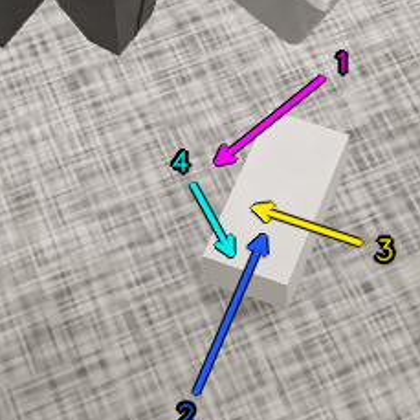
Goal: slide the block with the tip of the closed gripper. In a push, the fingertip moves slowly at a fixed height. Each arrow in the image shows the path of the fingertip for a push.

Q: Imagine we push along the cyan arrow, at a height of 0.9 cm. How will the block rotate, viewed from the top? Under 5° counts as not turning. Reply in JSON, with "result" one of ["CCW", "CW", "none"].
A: {"result": "CCW"}
